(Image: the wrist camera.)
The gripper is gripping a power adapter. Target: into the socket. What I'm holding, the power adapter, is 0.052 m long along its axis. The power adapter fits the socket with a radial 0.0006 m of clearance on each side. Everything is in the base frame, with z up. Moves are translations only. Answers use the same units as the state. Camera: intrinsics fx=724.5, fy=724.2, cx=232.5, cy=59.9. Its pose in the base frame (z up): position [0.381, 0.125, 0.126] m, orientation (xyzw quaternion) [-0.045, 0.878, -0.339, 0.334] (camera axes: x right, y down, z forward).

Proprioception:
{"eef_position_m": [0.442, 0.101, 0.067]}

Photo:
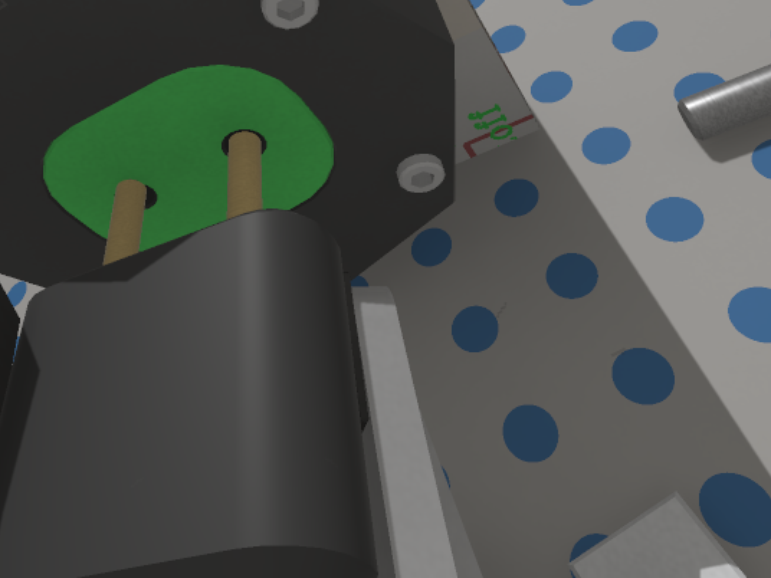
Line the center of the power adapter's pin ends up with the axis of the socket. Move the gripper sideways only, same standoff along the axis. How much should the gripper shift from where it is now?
[0.001, 0.001, -0.002]
